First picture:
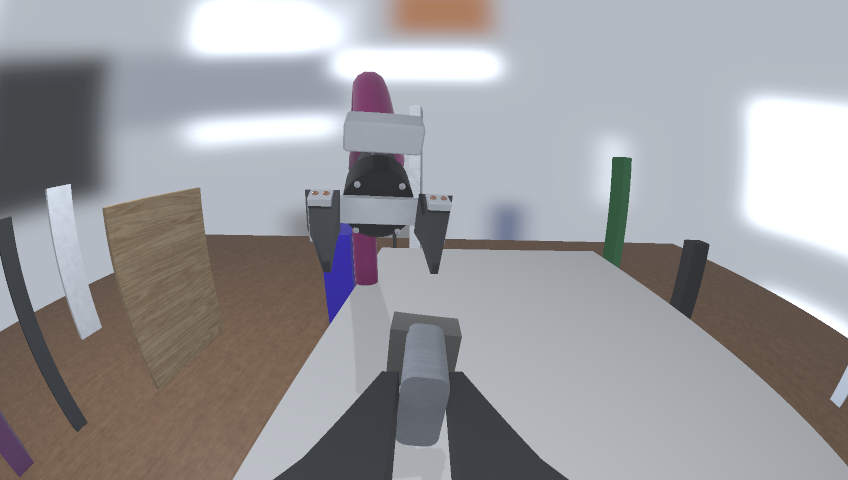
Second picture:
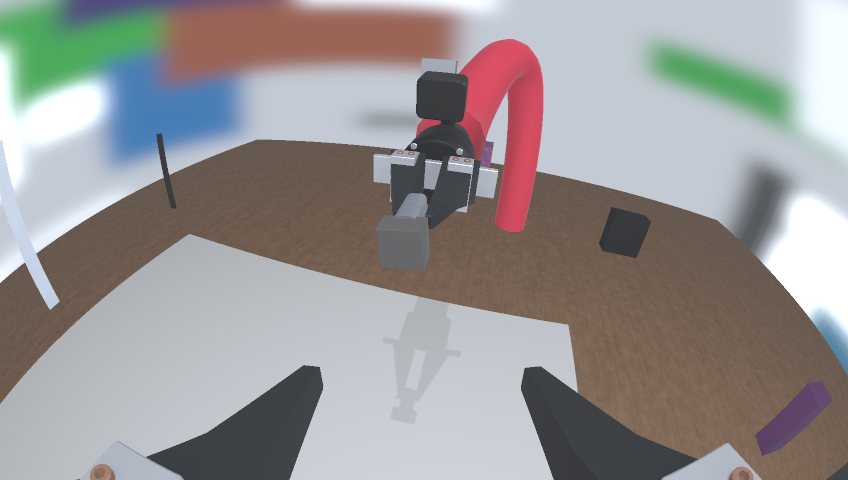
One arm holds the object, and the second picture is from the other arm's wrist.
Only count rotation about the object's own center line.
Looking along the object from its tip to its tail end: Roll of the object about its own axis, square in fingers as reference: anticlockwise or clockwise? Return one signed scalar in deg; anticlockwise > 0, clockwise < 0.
6.8
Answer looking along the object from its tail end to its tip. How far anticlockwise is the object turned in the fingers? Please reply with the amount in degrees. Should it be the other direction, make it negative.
-6.8
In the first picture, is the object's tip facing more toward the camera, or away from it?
Away
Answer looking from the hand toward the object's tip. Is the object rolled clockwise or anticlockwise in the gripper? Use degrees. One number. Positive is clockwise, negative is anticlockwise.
6.8
